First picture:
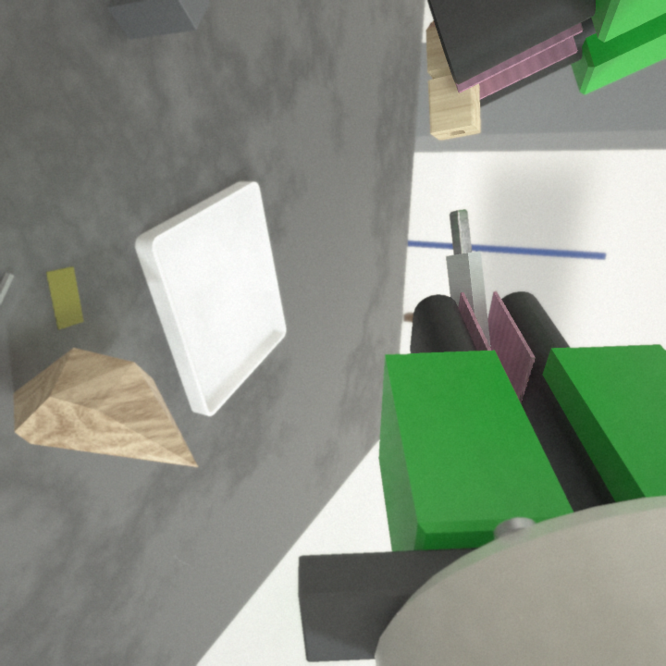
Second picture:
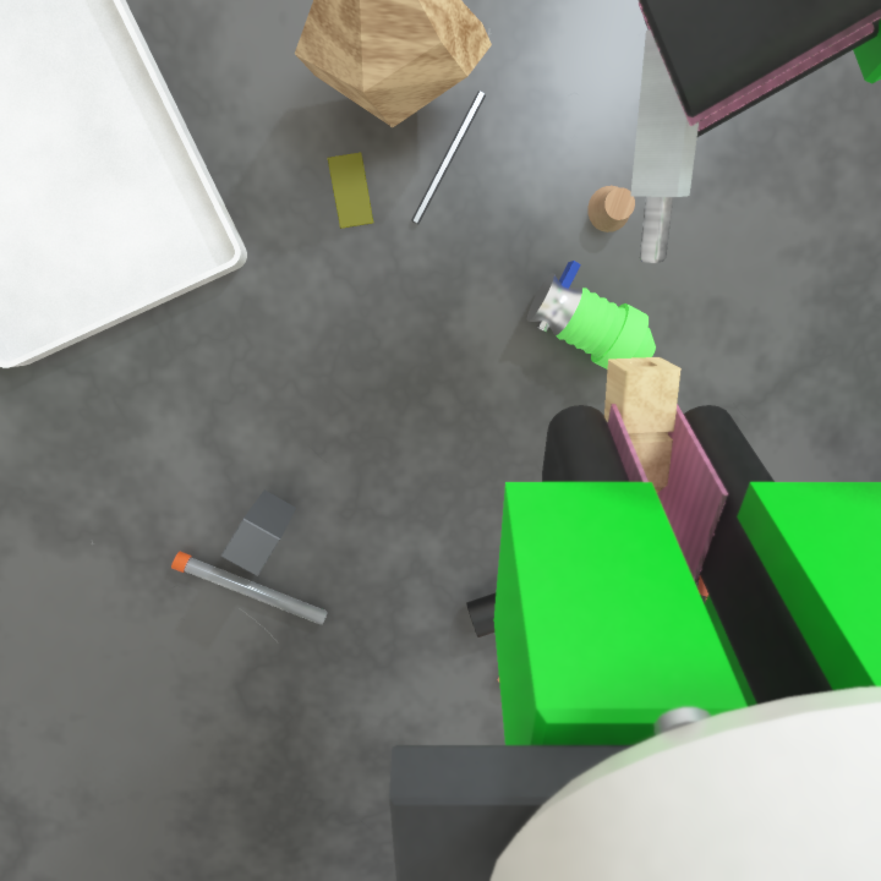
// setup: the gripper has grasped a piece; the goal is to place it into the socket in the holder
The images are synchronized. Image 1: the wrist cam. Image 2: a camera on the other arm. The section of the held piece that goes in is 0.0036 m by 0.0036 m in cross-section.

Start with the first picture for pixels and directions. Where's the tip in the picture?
[458, 210]
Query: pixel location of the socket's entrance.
[455, 133]
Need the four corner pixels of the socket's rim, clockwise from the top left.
[445, 133], [462, 129], [466, 133], [449, 136]
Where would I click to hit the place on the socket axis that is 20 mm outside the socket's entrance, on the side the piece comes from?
[458, 218]
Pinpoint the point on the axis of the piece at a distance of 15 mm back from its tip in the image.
[464, 271]
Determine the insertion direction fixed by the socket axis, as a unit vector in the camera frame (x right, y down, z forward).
[-0.08, -0.98, -0.17]
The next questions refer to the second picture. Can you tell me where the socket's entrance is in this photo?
[643, 363]
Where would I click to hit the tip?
[652, 261]
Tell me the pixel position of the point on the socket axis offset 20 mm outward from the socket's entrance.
[653, 249]
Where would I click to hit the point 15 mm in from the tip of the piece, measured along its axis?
[662, 166]
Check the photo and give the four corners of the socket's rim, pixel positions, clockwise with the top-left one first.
[628, 362], [649, 361], [658, 365], [636, 366]
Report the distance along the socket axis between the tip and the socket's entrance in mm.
18 mm
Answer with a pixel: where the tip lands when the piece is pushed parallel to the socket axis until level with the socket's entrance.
[643, 363]
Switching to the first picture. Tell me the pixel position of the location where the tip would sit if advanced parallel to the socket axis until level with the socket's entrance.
[455, 133]
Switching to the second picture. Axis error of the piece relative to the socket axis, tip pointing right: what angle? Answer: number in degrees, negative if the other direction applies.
-1
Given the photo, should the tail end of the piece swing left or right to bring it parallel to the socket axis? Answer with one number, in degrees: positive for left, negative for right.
1
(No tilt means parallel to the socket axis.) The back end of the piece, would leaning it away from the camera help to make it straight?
Yes
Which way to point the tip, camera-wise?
Toward the camera.
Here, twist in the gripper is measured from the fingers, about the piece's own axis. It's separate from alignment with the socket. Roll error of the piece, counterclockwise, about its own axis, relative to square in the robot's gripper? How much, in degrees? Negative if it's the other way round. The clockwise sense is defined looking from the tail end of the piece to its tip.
-24
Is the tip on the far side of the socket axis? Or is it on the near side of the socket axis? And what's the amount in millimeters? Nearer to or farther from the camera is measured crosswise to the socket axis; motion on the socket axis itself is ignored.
0 mm
